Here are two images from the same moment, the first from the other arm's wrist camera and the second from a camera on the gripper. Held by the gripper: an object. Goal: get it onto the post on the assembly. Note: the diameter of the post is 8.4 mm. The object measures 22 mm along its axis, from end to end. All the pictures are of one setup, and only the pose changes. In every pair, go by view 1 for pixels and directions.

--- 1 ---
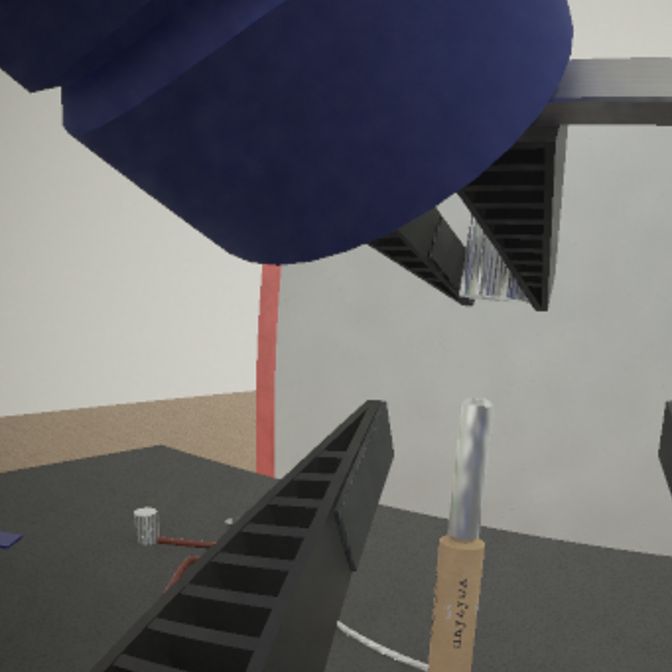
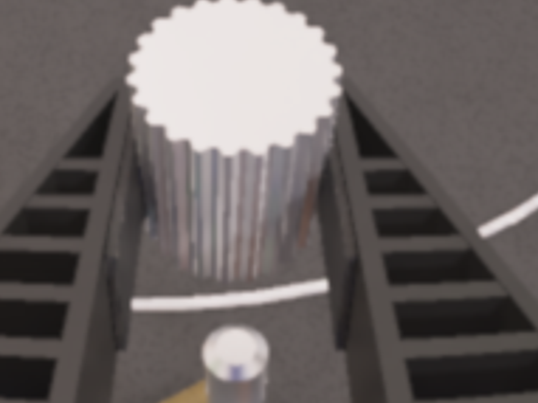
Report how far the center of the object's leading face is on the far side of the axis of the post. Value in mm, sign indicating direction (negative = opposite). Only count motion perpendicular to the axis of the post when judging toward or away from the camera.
+3

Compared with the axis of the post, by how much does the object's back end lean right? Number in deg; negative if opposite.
0

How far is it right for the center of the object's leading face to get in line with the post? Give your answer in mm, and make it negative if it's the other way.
-1

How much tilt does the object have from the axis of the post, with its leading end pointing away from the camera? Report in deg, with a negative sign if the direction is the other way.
+4
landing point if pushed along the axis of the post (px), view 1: [481, 398]

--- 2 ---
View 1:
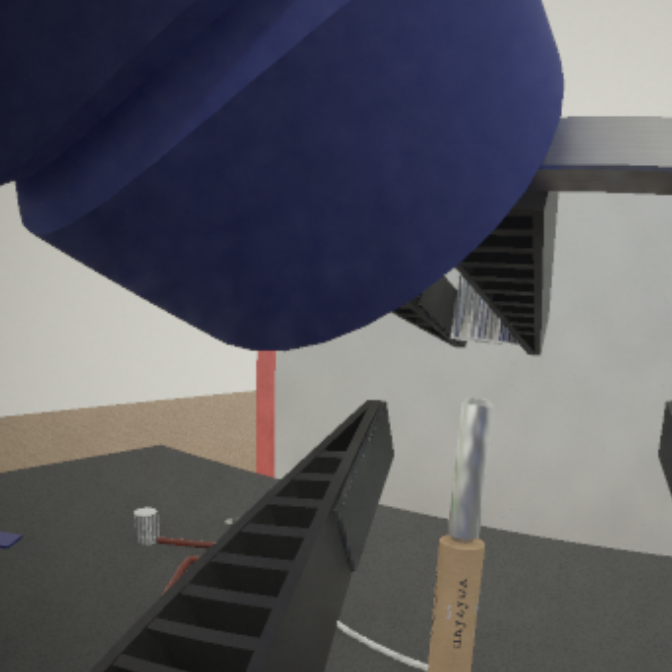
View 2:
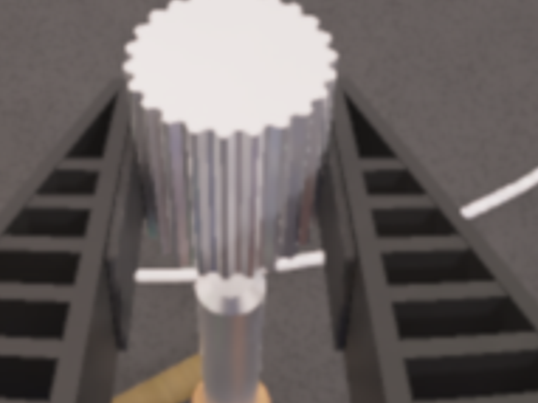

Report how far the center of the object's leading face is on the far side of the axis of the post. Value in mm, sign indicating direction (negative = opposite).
0

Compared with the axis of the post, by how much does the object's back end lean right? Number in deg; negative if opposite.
0

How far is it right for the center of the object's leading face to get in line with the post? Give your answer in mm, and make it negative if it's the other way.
0

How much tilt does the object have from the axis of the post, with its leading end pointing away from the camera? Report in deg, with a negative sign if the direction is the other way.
0
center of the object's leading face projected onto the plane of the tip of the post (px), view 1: [479, 398]
